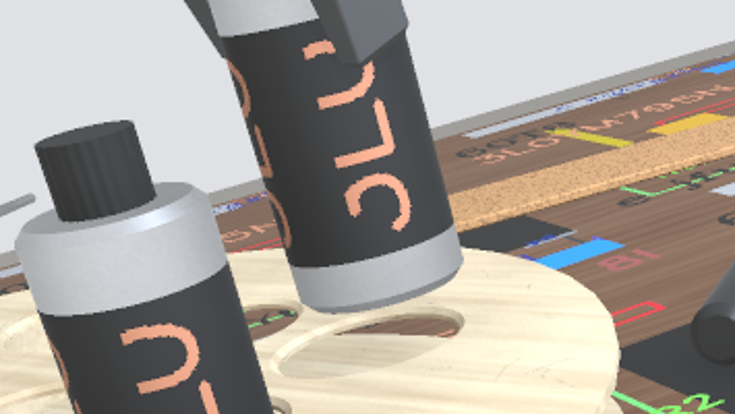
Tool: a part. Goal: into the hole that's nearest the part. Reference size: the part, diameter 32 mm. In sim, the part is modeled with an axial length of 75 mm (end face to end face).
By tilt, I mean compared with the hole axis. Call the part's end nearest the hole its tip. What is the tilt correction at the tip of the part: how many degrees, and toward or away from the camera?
2° away from the camera
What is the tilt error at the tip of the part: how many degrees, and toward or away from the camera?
2° toward the camera
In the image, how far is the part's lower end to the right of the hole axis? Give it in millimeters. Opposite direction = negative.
5.8
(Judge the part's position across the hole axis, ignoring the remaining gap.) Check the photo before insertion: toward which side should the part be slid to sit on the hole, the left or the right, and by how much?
The left, 5.8 mm
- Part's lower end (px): (385, 289)
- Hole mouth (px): (367, 340)
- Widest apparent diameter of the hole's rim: 186 px
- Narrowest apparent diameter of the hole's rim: 53 px
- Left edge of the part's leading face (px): (313, 307)
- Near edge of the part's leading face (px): (390, 305)
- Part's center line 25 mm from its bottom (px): (348, 158)
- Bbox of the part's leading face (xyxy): [313, 265, 456, 313]
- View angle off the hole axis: 74 degrees
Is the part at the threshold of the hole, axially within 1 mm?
No
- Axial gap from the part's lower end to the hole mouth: 9.4 mm
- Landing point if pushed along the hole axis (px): (397, 335)
